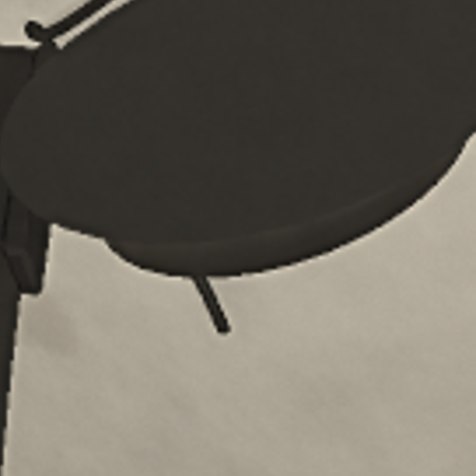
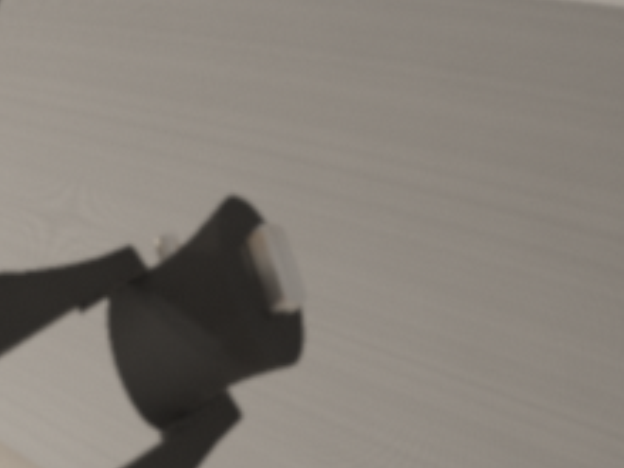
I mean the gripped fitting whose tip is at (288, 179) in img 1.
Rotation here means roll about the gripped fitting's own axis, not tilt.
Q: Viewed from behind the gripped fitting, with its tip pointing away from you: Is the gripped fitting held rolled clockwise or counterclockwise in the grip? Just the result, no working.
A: counterclockwise

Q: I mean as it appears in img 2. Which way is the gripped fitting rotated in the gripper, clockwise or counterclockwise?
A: clockwise

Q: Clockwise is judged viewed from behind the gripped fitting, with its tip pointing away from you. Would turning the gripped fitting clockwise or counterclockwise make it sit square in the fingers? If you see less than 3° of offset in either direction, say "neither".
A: clockwise

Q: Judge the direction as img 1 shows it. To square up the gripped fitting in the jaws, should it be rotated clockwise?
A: yes
